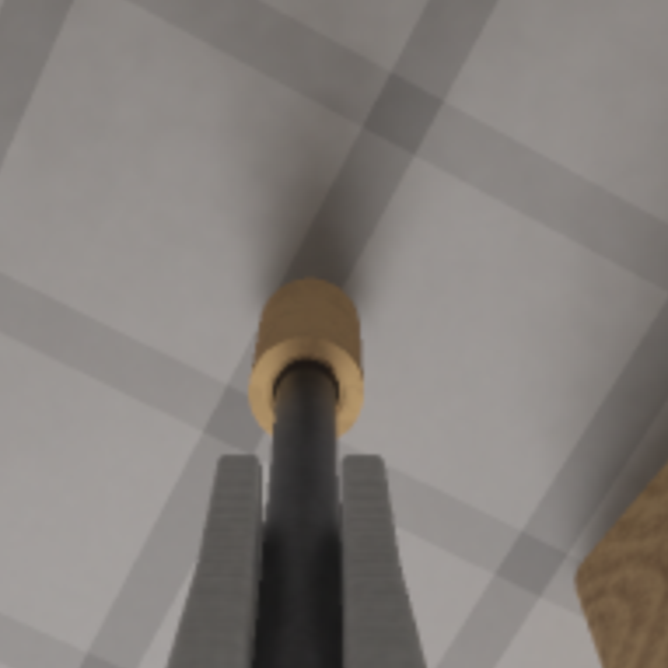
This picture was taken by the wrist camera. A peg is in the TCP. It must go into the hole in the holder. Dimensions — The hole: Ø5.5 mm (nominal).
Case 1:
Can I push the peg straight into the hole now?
Yes. It's lined up and straight, so slide it straight in.
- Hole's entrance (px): [306, 393]
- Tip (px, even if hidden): [306, 394]
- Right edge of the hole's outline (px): [339, 394]
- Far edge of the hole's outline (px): [304, 424]
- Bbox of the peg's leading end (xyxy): [285, 374, 327, 413]
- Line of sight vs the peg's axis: 18 degrees
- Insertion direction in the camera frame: [0.01, -0.39, 0.92]
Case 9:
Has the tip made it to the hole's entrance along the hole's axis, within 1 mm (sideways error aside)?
Yes
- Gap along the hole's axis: 0 mm
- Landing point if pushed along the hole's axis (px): [306, 393]
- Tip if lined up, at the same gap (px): [306, 393]
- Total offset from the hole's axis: 0 mm
